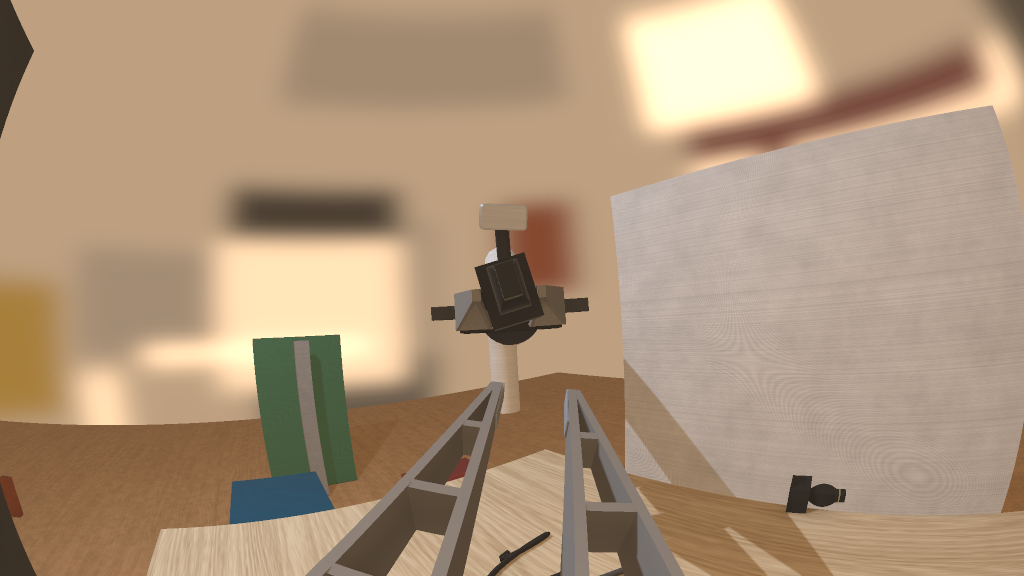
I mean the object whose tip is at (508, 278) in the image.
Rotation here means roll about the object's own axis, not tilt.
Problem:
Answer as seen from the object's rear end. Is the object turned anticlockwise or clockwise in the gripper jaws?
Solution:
Clockwise
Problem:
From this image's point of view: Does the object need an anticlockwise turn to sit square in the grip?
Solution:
No
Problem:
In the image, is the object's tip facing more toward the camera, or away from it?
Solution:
Toward
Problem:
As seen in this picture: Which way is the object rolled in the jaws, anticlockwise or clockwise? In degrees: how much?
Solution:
Anticlockwise, 14°
